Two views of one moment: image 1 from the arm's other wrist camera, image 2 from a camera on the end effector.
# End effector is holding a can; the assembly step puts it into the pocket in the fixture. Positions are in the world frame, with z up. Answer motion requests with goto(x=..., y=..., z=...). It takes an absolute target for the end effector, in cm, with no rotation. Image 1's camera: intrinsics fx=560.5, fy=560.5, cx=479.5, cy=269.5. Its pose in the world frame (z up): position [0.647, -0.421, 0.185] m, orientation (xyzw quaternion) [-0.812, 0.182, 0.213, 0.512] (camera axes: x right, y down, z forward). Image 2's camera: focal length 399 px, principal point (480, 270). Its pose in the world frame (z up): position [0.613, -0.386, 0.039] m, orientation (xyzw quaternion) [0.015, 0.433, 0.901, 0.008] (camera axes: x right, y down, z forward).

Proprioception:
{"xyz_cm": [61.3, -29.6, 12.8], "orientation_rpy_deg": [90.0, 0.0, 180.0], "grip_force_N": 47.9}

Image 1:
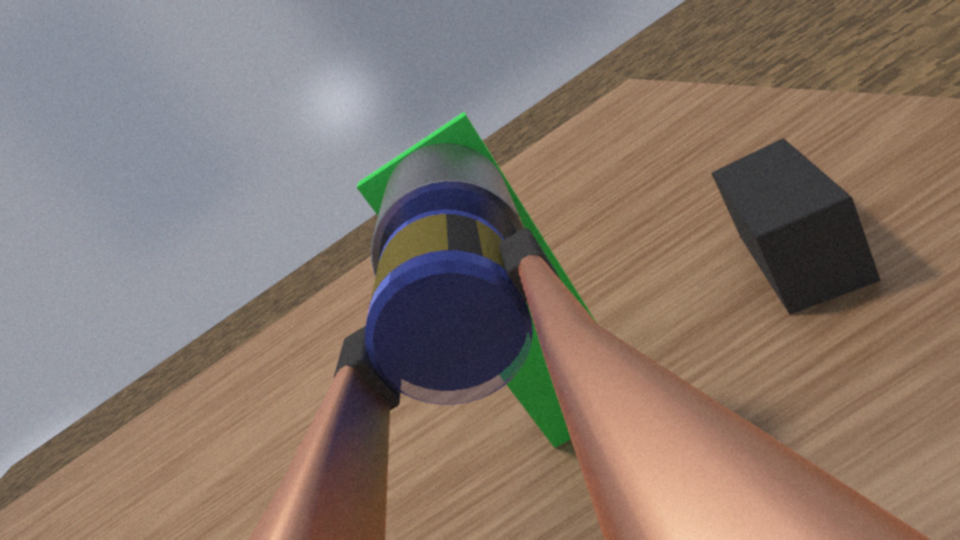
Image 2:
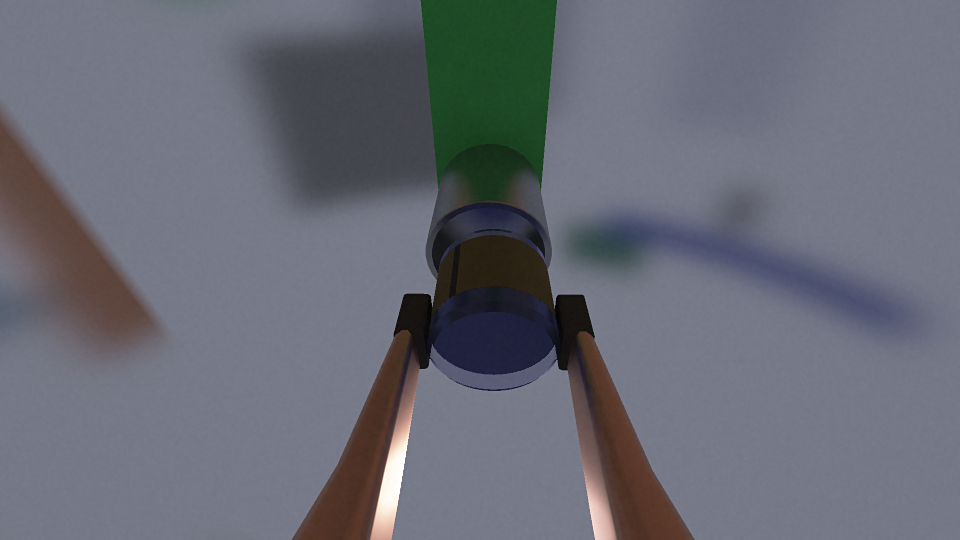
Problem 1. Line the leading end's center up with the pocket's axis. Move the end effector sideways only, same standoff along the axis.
goto(x=61.5, y=-29.6, z=12.8)
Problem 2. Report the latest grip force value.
47.9 N
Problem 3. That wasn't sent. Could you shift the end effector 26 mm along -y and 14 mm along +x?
goto(x=62.7, y=-32.2, z=12.8)
